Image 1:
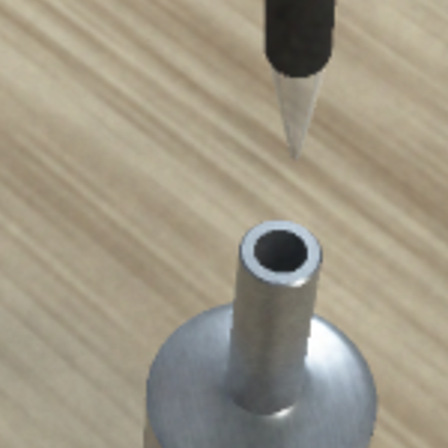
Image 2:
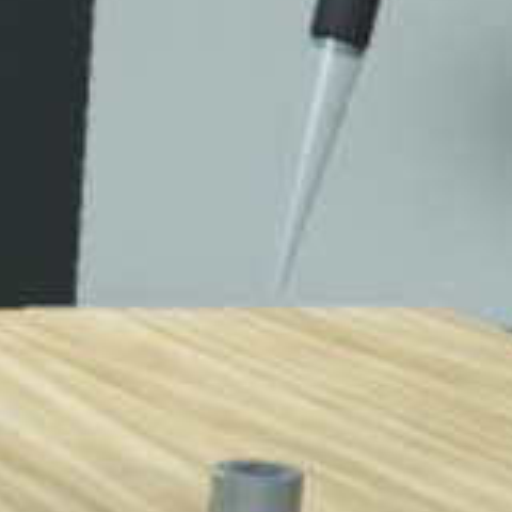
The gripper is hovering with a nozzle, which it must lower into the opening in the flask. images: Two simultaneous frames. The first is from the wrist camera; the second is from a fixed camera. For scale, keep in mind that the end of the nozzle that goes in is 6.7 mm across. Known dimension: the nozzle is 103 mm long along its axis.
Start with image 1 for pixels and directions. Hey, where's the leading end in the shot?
(294, 154)
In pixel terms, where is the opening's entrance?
(280, 251)
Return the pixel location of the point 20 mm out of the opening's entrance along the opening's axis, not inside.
(293, 152)
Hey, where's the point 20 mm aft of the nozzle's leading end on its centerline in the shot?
(296, 88)
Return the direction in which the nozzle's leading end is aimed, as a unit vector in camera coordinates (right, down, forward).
[0.00, 0.43, 0.90]
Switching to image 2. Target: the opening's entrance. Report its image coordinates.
(258, 469)
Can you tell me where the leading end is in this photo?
(274, 295)
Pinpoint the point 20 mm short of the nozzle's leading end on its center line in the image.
(316, 129)
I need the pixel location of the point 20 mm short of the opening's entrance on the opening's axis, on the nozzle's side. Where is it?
(272, 302)
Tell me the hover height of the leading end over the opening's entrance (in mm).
20.7
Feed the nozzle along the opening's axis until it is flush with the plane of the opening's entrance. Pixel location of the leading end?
(259, 467)
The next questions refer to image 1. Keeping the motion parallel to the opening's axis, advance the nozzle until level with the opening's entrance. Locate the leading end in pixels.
(281, 256)
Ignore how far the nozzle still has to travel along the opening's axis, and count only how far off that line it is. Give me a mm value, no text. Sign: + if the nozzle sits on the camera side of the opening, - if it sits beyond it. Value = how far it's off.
0.8
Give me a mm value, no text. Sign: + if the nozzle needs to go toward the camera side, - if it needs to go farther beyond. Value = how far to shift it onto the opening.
-0.8
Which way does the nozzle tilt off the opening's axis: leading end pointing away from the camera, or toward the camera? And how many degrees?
19° away
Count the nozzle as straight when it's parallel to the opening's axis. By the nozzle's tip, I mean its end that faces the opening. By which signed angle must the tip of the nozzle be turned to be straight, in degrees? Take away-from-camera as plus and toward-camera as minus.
-19°
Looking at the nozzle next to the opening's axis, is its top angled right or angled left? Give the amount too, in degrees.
2° left
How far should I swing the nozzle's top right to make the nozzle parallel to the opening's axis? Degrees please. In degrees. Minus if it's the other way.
2
